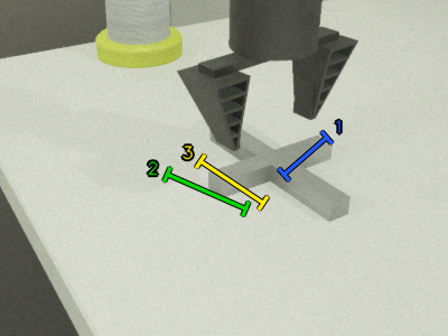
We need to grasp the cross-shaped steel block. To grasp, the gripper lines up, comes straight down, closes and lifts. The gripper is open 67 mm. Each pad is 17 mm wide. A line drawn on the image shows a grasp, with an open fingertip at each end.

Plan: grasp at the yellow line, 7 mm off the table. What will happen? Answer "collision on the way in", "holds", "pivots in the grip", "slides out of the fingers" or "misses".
holds
